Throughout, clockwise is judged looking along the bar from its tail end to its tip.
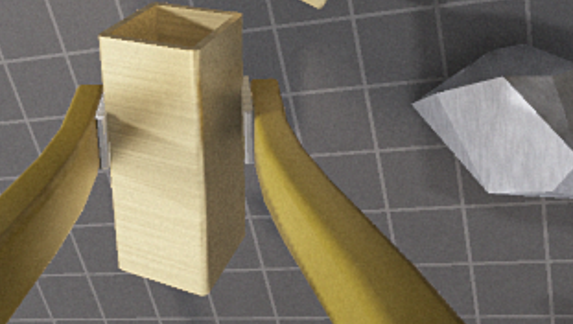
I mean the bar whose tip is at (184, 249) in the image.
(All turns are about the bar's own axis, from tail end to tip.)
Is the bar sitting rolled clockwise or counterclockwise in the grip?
clockwise
